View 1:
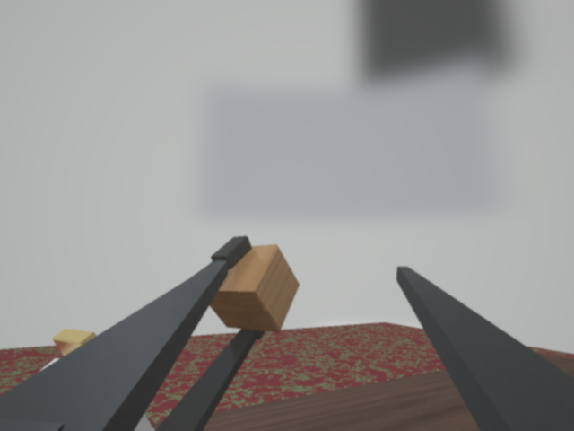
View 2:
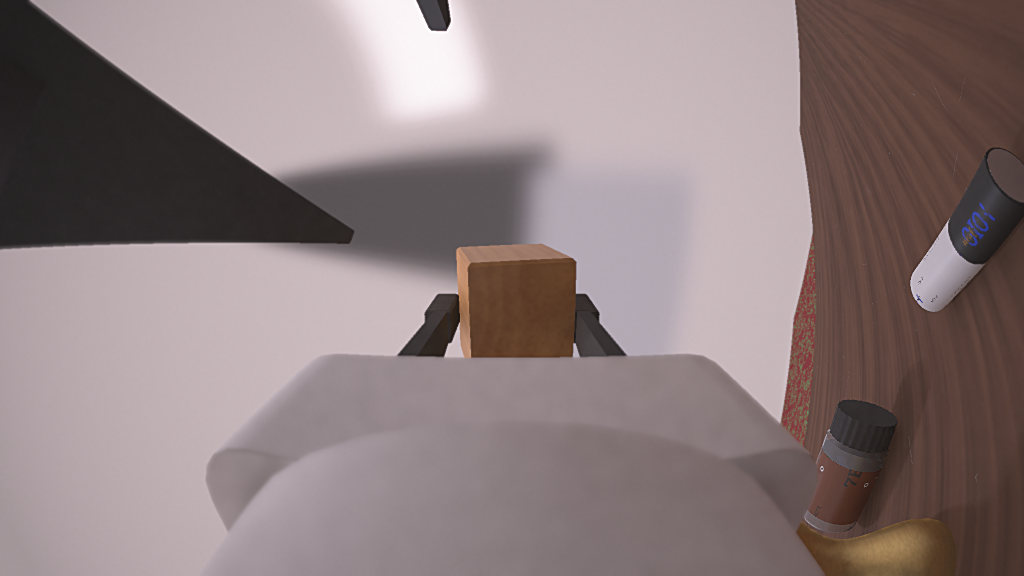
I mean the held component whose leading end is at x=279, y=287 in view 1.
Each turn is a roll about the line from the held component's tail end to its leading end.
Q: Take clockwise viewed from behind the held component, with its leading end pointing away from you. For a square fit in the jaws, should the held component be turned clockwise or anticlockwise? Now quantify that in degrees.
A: Anticlockwise, 13.2 degrees
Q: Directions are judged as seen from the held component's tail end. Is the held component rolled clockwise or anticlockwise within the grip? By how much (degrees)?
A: Clockwise, 13.2 degrees
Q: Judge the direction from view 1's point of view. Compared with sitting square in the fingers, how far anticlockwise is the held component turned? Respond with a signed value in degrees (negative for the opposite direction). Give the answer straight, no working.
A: +13.2
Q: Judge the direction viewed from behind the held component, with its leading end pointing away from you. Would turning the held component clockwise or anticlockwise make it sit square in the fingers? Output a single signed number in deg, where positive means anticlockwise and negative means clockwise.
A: +13.2
